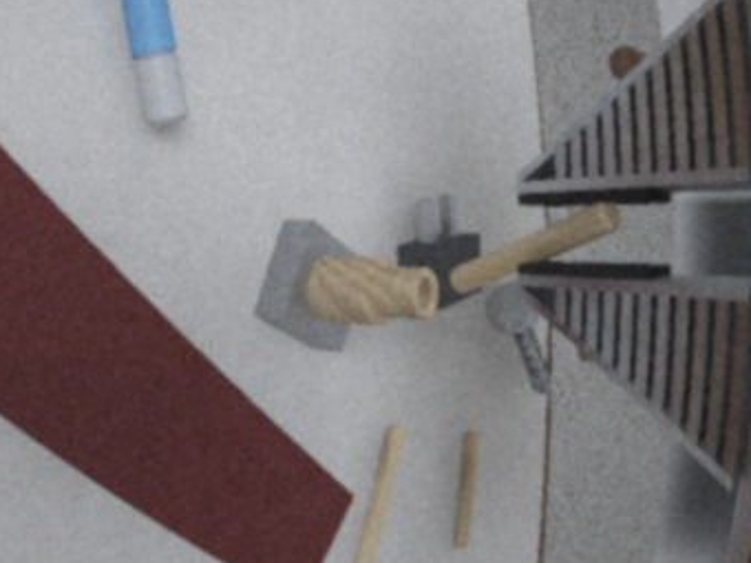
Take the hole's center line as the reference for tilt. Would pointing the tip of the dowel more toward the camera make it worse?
No
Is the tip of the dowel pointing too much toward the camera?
No
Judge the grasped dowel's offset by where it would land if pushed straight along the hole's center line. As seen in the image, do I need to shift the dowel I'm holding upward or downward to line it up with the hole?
downward
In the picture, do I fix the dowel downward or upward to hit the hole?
Fix it downward in the picture.
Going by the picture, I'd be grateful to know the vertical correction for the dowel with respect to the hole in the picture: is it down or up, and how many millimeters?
Down, 3.0 mm
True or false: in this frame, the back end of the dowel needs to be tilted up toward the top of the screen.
False
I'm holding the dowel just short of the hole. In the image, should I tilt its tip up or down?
Up
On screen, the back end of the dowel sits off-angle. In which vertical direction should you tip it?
Down
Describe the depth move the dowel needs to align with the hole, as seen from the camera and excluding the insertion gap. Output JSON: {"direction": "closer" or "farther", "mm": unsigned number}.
{"direction": "closer", "mm": 9.3}
